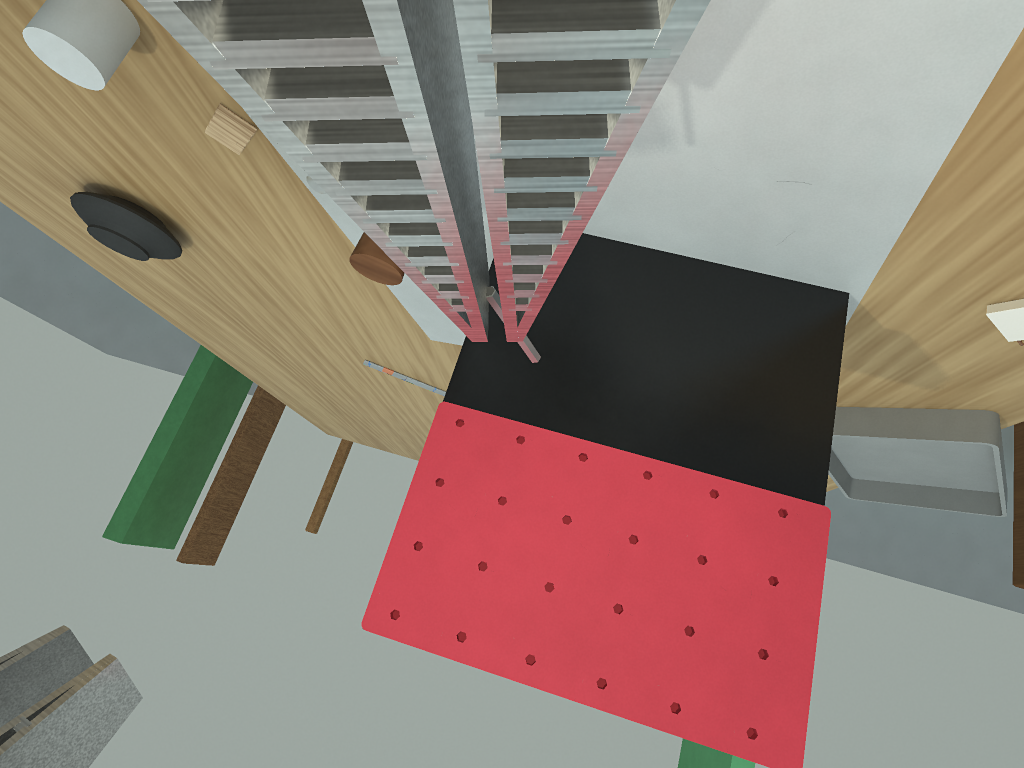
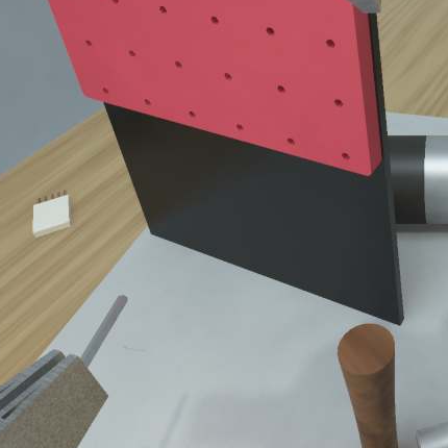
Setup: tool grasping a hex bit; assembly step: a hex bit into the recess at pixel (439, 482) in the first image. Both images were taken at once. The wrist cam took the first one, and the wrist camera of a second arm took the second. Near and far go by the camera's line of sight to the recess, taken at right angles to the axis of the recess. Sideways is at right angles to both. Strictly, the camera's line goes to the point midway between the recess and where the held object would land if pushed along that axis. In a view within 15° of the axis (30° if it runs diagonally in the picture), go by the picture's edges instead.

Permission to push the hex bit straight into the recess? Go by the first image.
No. Swing the hex bit's rear end 18 deg right and 6 deg down in the image, pivoting on its leading end. Twist it 16 deg clockwise, as seen from its rear end. Shift the hex bit 38.4 mm left and 18.8 mm down in the image. Then slide it straight in.

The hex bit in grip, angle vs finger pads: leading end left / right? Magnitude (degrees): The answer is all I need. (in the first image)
Right, 18 deg
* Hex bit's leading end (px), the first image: (535, 358)
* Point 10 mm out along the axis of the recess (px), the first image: (435, 477)
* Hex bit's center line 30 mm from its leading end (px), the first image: (493, 297)
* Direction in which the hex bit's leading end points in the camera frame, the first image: [0.35, 0.41, 0.84]
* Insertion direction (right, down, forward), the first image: [0.04, 0.34, 0.94]
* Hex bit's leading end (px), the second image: (123, 297)
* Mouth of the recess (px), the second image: (338, 103)
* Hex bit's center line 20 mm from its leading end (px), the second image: (87, 356)
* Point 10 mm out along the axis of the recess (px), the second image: (323, 117)
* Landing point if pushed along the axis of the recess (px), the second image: (281, 145)
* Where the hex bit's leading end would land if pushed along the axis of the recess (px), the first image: (536, 435)
